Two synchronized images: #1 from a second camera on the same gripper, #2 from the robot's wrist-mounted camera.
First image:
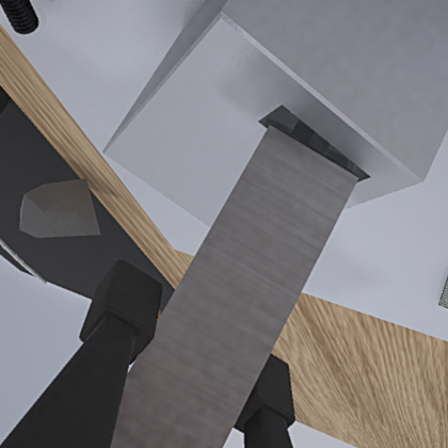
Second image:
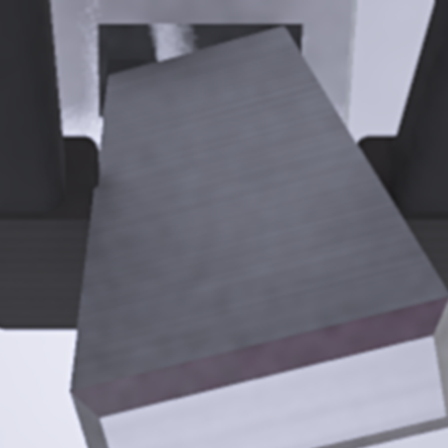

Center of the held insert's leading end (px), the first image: [302, 165]
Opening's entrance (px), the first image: [298, 157]
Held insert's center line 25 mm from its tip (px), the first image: [242, 278]
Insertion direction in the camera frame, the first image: [0.44, -0.85, 0.31]
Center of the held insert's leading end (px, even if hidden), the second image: [215, 138]
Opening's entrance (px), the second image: [198, 130]
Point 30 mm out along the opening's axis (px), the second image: [210, 200]
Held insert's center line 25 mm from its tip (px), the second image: [229, 201]
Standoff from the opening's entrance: 0 mm
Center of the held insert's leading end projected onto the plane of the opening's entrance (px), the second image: [215, 137]
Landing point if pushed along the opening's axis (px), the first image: [303, 164]
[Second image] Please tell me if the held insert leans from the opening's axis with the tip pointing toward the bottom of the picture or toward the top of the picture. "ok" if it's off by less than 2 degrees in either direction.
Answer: ok
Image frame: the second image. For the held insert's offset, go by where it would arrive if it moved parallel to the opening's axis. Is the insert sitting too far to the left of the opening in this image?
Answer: No
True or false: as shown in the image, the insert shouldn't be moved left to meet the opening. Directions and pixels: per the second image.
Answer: False
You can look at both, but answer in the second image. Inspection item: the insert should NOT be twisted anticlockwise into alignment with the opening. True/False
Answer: True
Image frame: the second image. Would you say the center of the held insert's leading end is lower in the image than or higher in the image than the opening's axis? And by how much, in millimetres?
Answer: 1 mm lower
